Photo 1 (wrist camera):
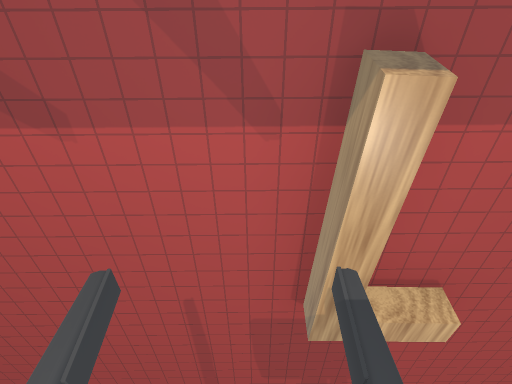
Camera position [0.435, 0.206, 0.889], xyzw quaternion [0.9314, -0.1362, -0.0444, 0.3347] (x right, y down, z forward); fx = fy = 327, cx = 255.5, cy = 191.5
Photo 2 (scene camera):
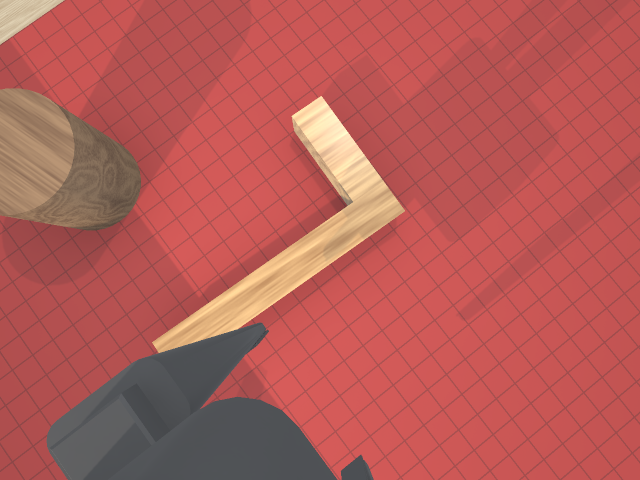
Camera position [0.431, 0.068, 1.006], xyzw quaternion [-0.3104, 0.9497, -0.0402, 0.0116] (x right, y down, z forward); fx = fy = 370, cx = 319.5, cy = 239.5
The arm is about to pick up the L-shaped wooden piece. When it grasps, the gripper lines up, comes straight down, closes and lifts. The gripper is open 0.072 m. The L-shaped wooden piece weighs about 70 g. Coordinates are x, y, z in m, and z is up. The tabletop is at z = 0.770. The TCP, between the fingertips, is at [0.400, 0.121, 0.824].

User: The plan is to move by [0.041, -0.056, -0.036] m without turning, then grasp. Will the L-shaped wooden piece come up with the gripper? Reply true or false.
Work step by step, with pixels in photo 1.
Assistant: Open fingertips: [272, 269] and [417, 267]
Their height above the table: 0.018 m
Way in: clear.
The fingers overlap it by 0.006 m from their tips.
Width at the pads: 0.021 m
Once gripped, the pads press on it head-on.
Weight: about 70 g
Center of mass: [365, 261], 0.013 m horizontally from the middle of where it's gripped
The pads can hold that.
Answer: true

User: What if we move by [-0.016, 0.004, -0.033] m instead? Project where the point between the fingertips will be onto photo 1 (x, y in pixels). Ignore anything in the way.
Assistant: [190, 212]

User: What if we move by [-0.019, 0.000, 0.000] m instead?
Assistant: [172, 288]
